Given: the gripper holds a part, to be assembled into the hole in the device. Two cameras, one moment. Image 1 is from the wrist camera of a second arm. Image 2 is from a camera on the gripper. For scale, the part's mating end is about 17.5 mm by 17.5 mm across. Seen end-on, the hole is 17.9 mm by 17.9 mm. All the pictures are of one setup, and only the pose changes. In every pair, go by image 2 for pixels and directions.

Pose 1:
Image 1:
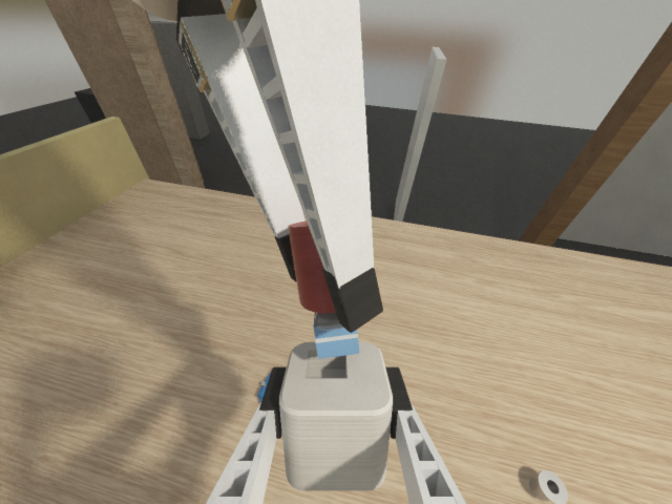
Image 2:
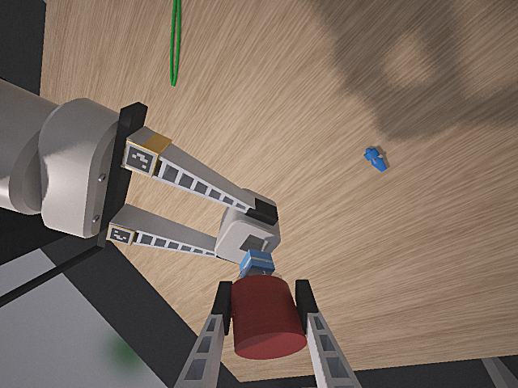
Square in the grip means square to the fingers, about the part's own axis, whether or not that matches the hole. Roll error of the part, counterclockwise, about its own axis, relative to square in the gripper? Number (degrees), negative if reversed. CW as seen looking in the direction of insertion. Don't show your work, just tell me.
-28
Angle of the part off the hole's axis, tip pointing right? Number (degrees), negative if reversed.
-10
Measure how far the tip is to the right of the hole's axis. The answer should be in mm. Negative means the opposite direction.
0
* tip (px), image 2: (254, 258)
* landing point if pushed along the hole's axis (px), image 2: (254, 251)

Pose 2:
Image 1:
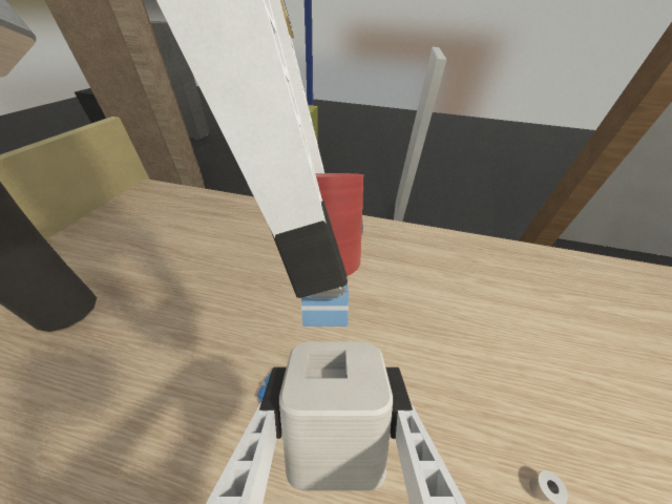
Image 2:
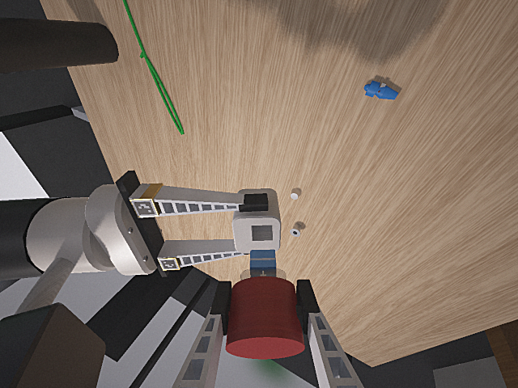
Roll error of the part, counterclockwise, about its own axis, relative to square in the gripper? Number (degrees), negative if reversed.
0
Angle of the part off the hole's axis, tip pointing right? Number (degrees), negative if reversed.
0
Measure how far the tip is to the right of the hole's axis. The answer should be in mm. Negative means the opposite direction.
0
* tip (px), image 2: (262, 257)
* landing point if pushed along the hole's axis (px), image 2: (262, 233)
